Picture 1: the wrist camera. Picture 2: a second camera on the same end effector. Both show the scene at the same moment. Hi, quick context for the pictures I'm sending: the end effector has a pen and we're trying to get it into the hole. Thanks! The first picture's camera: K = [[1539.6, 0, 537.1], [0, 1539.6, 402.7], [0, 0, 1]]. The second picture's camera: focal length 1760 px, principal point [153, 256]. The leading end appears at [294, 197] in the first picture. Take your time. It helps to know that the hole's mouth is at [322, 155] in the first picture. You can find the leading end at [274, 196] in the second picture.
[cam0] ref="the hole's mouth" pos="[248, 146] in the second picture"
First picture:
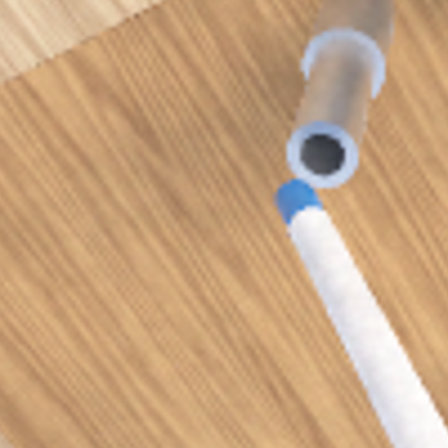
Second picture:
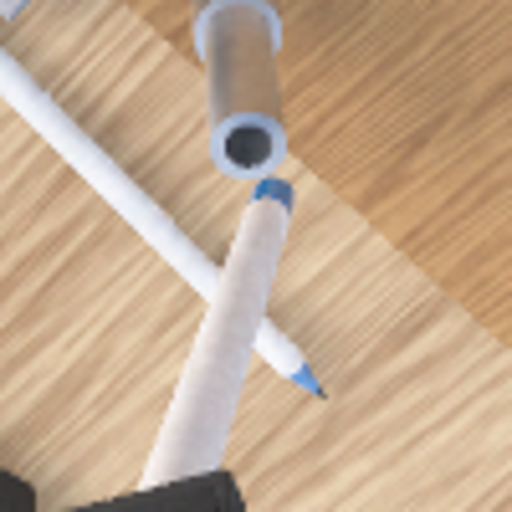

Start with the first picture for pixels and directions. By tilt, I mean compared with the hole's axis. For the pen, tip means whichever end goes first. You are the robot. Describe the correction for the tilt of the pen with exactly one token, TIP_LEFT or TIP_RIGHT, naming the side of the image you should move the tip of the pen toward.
TIP_RIGHT
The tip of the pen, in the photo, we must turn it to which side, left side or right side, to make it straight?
right
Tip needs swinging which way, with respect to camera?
Toward the camera.
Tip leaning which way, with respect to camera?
Away from the camera.
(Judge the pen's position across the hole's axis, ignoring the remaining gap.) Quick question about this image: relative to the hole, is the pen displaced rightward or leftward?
It's displaced leftward.
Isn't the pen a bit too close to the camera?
No
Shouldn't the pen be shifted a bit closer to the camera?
Yes
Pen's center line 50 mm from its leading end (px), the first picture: [356, 314]
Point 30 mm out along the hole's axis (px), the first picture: [304, 227]
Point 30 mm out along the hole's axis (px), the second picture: [257, 238]
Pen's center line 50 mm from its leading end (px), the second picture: [244, 285]
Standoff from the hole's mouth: 12.2 mm
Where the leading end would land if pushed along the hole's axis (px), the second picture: [270, 161]
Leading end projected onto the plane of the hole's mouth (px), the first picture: [302, 168]
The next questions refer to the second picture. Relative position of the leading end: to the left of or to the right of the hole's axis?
Right
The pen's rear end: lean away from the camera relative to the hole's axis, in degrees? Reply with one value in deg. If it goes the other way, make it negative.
-17
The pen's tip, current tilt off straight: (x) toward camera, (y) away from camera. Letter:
y
